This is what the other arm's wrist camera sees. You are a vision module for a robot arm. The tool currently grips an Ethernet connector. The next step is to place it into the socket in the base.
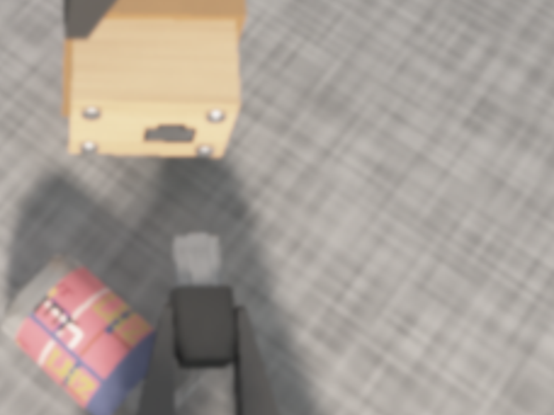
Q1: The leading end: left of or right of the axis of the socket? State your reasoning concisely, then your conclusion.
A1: Leading end at [194, 240], socket at [169, 135]
Gap along the axis ≈ 30.5 mm
Pushed straight in, it lands at [191, 139]
Its miss has a component of 22.4 px right
Scale that way ≈ 3.61 px/mm
Offset = 22.4 / 3.61 = 6.2 mm
Answer: Right

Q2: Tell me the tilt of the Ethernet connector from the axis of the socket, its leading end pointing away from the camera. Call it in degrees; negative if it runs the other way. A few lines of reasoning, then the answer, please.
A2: If it were straight, the Ethernet connector would be seen about 69° from end-on
It's seen about 69° from end-on
Its tail end leans 69 - 69 = 0°
Answer: 0

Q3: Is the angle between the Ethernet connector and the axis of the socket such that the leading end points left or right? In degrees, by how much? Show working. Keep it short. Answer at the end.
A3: Leading end at [194, 240]
30 mm back along its center line: [204, 348]
If it were straight, that would be at [198, 348]
The difference has a component of 5.9 px right
At about 3.95 px/mm, that's 5.9 / 3.95 = 1.5 mm
Its tail end leans asin(1.5 / 30) = 3° that way, so its leading end points left
Answer: Left, 3°

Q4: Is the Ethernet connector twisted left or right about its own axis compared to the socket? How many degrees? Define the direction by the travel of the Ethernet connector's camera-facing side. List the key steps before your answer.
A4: Across its leading end, its midline runs from [173, 240] to [216, 239]
Matched to the socket, that would run from [173, 240] to [216, 239]
So it's rolled about 0°
Answer: 0°

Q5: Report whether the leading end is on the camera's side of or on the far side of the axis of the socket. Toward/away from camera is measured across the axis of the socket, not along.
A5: Far side
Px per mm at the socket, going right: 3.6
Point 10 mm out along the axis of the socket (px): [170, 167]
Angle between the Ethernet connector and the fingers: 3°
